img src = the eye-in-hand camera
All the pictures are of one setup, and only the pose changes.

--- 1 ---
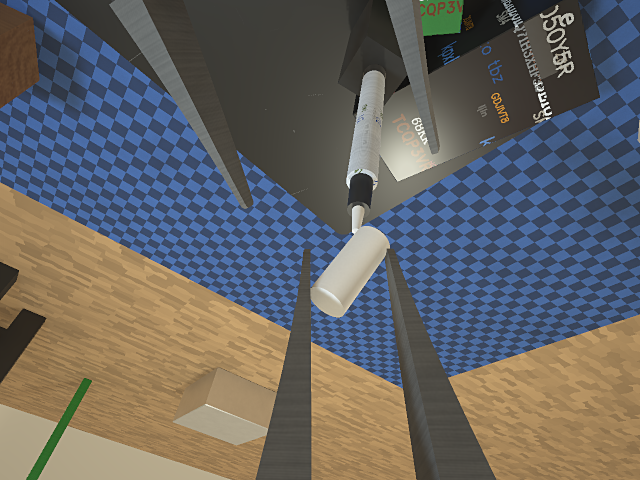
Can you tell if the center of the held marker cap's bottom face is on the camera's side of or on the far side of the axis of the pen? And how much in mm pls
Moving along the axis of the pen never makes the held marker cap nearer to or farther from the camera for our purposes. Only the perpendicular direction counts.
Far side, 0.5 mm

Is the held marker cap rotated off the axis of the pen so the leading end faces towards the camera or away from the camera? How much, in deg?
Towards, 1°

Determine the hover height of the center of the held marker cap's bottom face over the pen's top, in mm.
3.2 mm

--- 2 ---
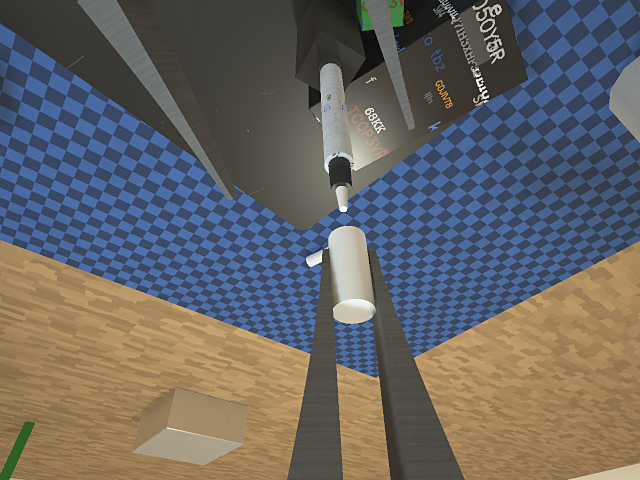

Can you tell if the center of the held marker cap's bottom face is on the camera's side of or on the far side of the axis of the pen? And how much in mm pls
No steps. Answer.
Far side, 0.2 mm

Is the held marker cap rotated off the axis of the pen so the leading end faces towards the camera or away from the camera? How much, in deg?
0°

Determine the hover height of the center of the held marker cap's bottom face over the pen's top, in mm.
15.4 mm

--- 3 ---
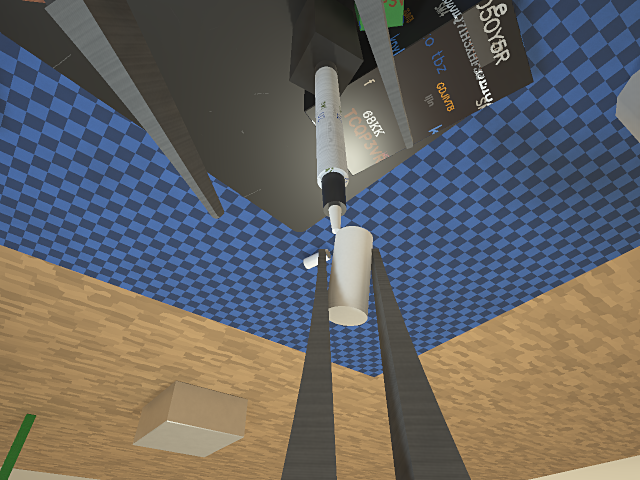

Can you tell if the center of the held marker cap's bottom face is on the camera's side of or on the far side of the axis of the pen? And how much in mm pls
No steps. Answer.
Far side, 1.2 mm

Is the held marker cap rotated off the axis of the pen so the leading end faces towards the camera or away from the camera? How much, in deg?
Towards, 5°

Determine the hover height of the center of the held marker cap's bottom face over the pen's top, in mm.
2.5 mm

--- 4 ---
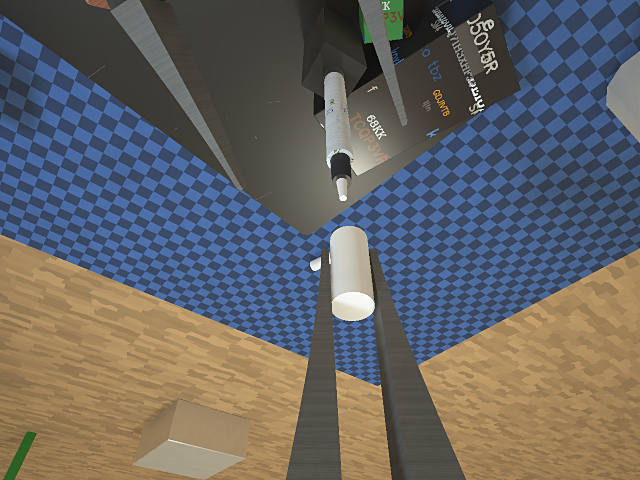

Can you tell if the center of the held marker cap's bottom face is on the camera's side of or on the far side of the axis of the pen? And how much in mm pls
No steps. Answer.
Camera's side, 4.8 mm

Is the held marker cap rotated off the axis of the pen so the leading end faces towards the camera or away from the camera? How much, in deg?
Away, 3°

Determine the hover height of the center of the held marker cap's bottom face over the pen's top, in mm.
30.0 mm

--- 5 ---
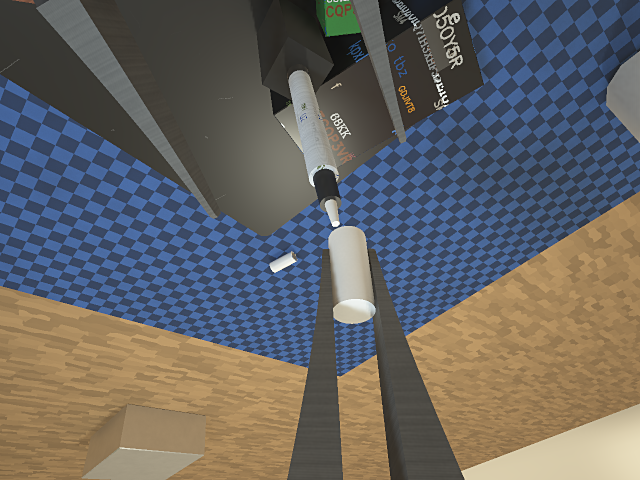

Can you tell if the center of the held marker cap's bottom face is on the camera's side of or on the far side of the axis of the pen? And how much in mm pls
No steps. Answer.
Camera's side, 1.4 mm

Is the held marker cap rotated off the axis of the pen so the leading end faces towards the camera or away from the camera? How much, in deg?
Away, 2°

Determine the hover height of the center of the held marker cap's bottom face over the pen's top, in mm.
9.8 mm

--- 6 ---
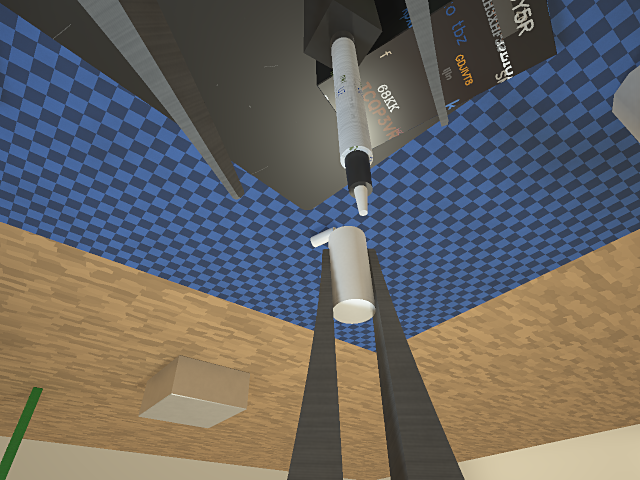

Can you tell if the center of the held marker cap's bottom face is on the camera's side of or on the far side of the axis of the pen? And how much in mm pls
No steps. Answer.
Far side, 8.3 mm

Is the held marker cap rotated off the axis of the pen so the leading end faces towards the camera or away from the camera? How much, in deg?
Away, 4°

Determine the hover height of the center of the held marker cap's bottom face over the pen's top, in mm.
3.6 mm
